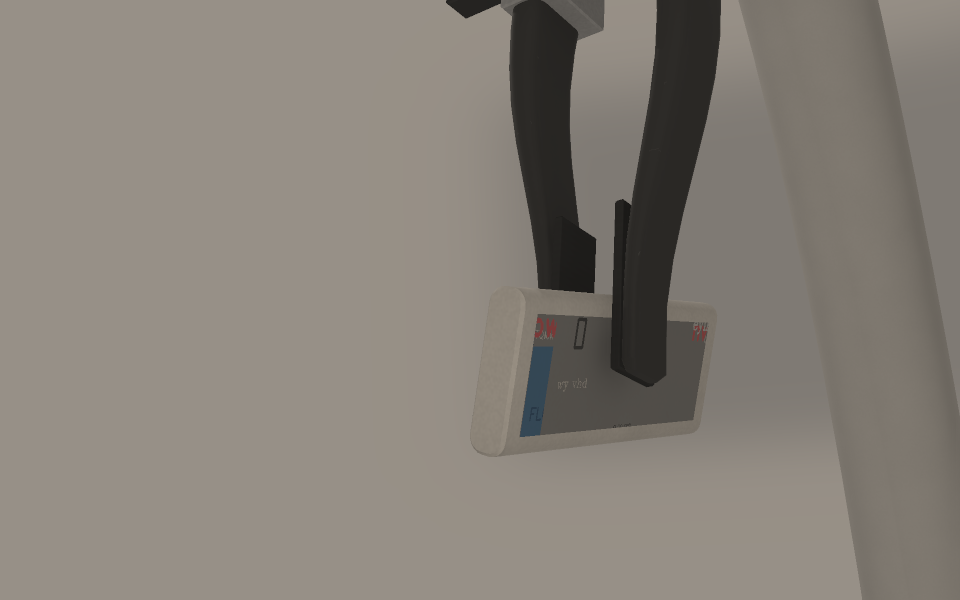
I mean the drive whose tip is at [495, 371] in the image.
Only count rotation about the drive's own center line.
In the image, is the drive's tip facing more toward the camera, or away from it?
Toward

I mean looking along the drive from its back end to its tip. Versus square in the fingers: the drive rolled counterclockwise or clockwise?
Counterclockwise

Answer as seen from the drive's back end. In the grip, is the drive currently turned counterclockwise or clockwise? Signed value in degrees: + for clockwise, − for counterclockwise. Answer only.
-19.1

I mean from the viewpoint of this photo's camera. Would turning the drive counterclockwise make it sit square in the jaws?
Yes
